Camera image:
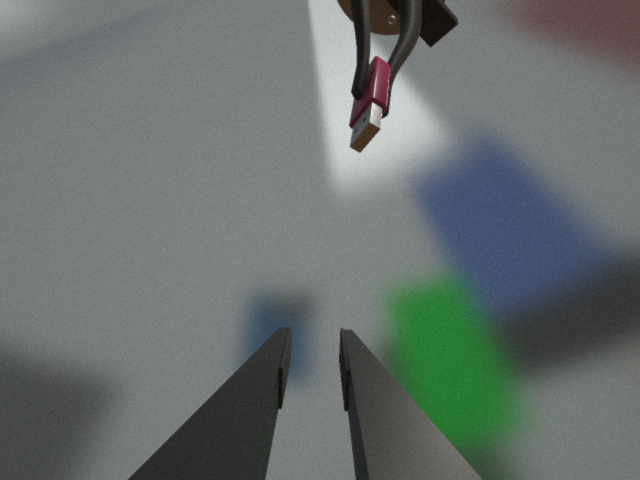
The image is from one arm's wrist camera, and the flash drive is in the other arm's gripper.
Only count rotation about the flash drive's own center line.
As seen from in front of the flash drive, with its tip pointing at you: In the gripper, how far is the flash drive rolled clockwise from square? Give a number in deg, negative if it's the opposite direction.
-10
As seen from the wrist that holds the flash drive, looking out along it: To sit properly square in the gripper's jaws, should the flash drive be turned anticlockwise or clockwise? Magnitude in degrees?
anticlockwise, 10°
